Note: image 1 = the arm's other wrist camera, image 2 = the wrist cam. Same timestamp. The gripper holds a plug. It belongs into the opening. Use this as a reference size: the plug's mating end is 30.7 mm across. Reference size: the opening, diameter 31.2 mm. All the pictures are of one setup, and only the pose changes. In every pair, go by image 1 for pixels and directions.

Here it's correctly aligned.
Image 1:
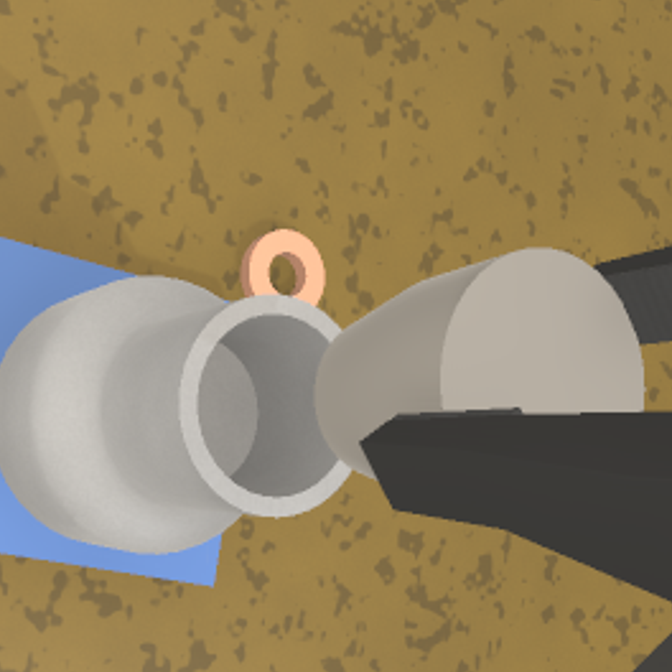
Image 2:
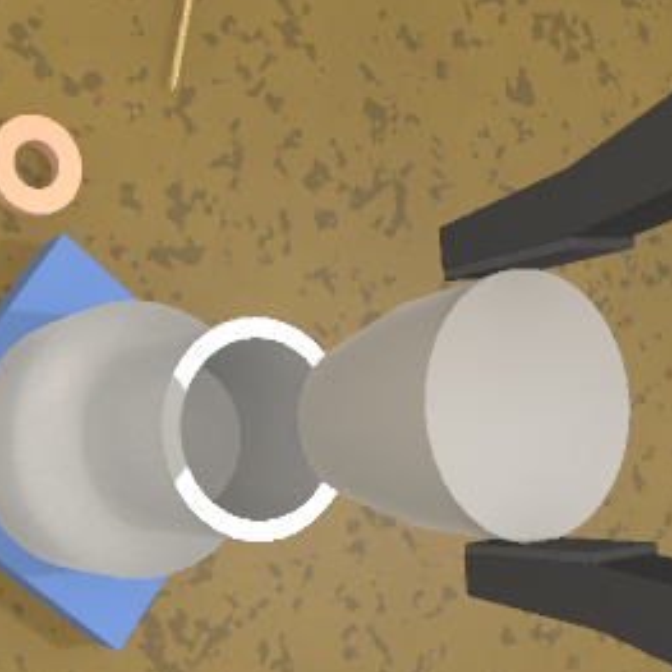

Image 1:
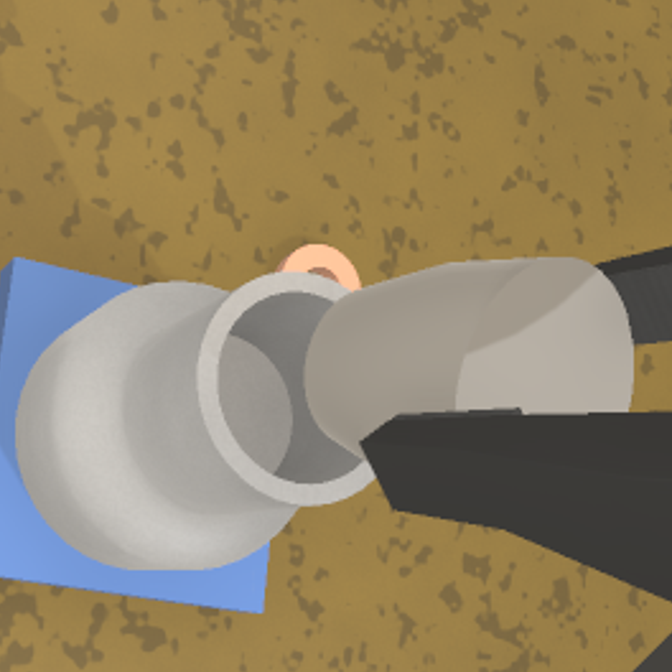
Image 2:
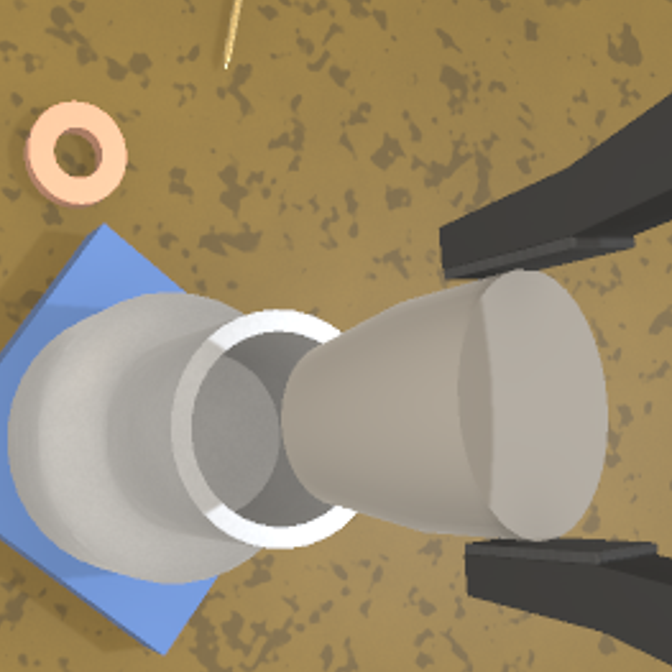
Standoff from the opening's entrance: 16.2 mm
